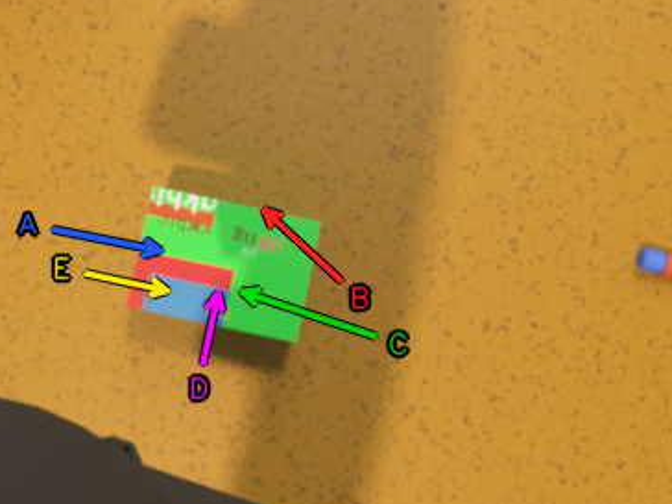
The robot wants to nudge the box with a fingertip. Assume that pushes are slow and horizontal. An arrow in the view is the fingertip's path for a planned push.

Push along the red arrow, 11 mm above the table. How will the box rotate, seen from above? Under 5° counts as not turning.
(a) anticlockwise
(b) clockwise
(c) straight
a
